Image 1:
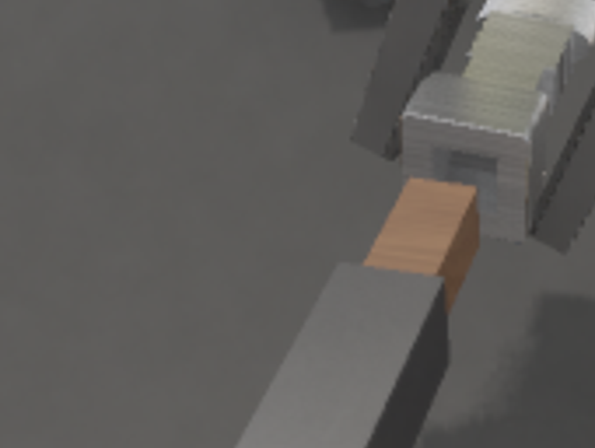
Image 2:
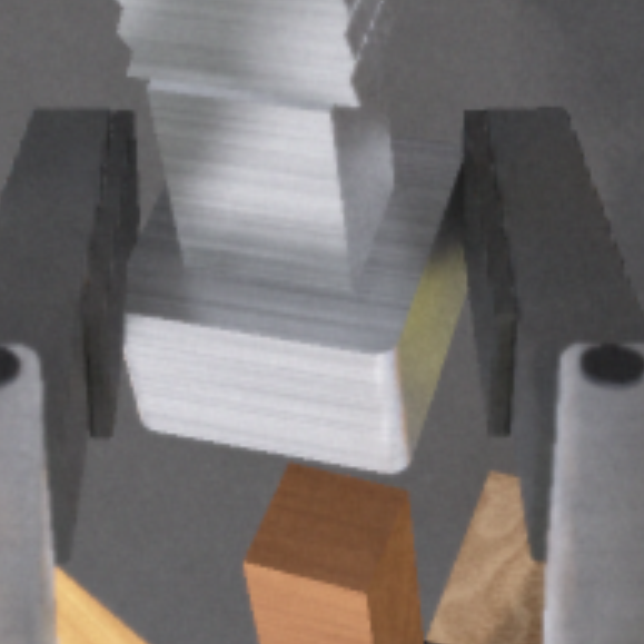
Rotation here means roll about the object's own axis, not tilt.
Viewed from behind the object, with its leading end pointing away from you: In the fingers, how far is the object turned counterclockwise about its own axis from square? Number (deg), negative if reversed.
-17.2

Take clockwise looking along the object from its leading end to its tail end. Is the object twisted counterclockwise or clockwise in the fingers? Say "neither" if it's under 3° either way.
Counterclockwise

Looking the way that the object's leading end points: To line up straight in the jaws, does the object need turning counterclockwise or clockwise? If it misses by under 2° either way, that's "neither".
Counterclockwise

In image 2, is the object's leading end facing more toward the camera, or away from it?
Away

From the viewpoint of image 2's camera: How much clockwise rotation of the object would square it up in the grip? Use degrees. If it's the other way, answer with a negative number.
-17.2
